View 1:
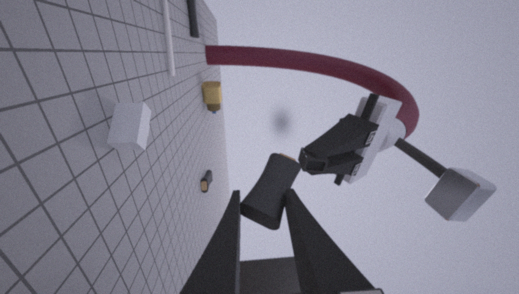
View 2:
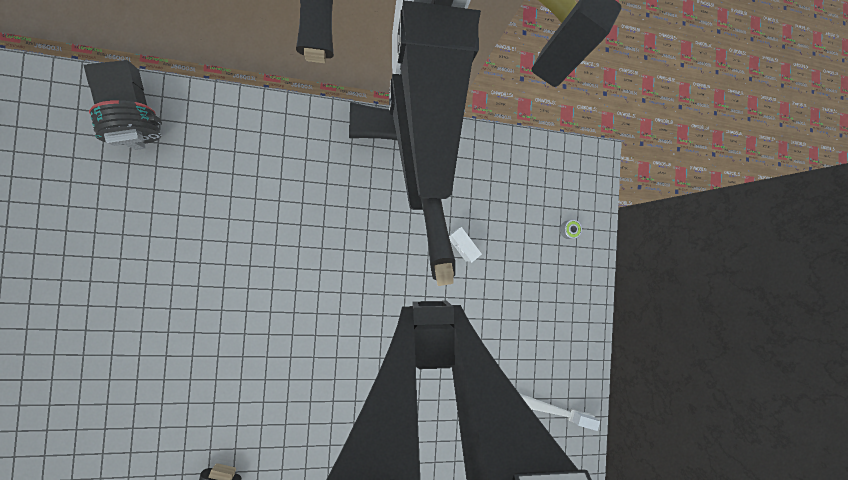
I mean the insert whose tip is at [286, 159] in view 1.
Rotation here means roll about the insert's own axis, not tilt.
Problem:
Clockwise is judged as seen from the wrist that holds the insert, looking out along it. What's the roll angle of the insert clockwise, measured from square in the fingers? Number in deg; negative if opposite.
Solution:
13

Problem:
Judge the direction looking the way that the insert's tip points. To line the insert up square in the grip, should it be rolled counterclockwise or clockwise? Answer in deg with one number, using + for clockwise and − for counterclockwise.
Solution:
-13

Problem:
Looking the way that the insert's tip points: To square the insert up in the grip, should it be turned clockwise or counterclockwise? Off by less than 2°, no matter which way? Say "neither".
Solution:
counterclockwise

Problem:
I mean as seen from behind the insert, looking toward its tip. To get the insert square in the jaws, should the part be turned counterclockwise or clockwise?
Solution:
counterclockwise
